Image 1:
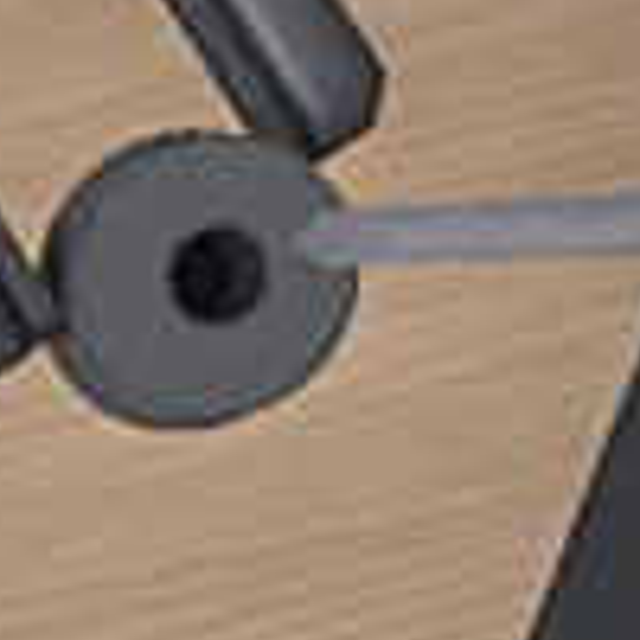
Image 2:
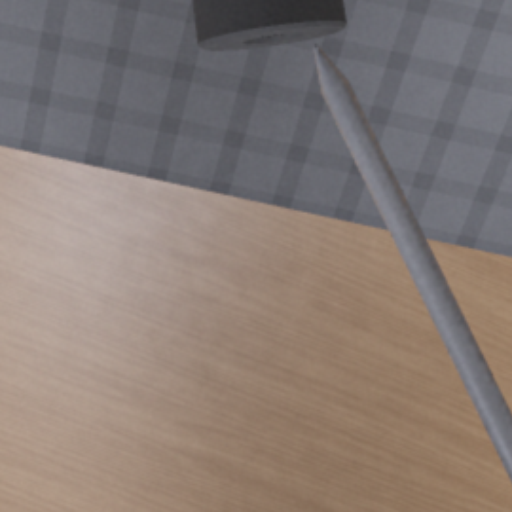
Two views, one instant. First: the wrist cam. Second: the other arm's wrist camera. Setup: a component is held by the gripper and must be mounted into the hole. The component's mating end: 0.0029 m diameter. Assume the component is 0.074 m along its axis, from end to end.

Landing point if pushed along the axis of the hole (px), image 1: (291, 241)
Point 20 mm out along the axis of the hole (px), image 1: (249, 270)
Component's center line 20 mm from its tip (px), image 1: (485, 230)
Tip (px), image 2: (314, 45)
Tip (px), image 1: (293, 240)
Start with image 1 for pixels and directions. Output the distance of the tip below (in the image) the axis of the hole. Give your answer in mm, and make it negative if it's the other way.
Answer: -2
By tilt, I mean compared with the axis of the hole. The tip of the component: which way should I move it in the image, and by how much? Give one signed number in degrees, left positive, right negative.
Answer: -22°
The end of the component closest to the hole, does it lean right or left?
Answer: It leans left.
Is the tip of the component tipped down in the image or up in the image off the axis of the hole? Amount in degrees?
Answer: 0°
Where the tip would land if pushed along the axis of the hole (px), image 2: (313, 33)
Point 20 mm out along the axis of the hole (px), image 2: (303, 258)
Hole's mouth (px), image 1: (219, 275)
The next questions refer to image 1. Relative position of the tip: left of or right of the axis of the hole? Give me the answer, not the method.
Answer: Right
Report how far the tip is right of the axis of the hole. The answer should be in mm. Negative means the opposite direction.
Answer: +4
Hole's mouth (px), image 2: (273, 38)
